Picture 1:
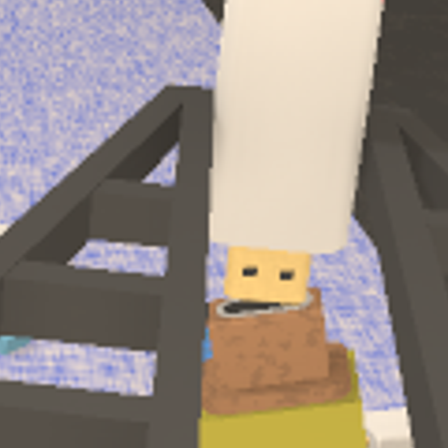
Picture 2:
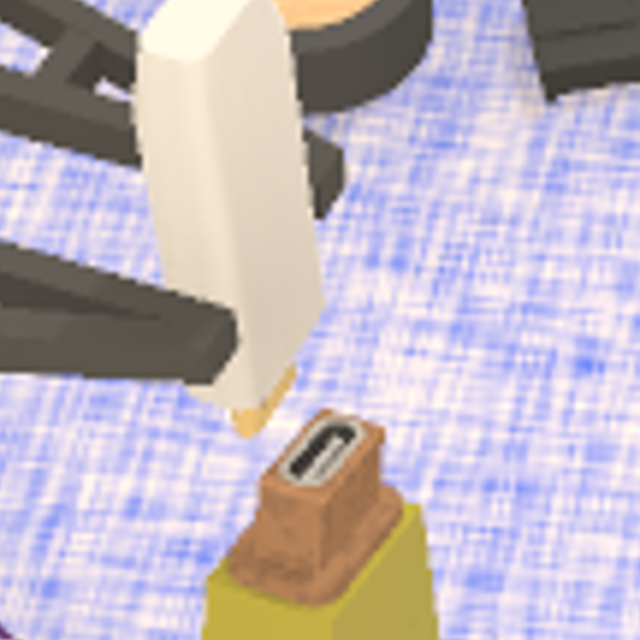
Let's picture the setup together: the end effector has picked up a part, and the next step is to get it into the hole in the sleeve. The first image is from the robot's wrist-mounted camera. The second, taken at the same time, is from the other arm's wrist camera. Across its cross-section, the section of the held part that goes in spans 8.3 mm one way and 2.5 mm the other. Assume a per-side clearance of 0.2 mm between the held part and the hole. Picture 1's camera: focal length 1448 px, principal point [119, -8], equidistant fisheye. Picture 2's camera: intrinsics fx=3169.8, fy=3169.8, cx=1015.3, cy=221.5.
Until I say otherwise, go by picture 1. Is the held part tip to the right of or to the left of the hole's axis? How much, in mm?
right, 0.1 mm
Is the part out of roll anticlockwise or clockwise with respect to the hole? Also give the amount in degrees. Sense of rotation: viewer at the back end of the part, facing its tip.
0°
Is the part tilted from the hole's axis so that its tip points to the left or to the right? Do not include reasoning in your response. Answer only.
left
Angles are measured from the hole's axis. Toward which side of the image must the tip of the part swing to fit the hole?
Right
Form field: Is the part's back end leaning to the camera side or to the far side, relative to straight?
The back end leans 3° to the camera side.
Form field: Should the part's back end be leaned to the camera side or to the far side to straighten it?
The back end should be leaned 3° to the far side.
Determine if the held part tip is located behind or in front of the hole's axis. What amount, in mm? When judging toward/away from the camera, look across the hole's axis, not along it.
in front, 5.3 mm
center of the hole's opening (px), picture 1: [264, 304]
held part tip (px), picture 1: [264, 297]
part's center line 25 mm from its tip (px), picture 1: [295, 62]
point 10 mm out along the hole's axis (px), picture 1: [251, 217]
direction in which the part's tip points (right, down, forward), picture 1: [-0.08, 0.96, 0.28]
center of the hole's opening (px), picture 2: [322, 451]
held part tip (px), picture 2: [265, 403]
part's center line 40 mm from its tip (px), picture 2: [208, 54]
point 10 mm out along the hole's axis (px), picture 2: [328, 355]
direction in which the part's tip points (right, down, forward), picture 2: [-0.06, 0.69, 0.72]
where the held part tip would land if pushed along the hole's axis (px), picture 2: [263, 435]
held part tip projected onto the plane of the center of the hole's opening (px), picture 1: [268, 326]
